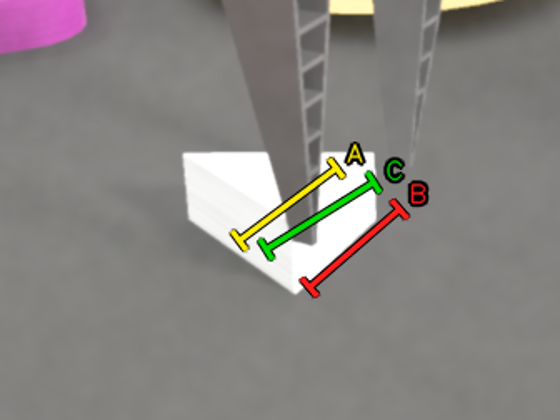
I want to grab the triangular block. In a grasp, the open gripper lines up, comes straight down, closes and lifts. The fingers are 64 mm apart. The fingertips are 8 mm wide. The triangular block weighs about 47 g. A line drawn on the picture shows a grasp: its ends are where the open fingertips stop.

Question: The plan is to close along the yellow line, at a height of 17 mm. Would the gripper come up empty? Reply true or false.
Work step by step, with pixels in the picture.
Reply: Open fingertips: (239, 240) and (336, 168)
Way in: clear.
The fingers overlap it by 11 mm from their tips.
Width at the pads: 46 mm
Once gripped, the pads press on it about 25° from head-on.
Weight: about 47 g
Center of mass: (283, 209), 2 mm horizontally from the middle of where it's gripped
The pads can hold that.
Answer: false
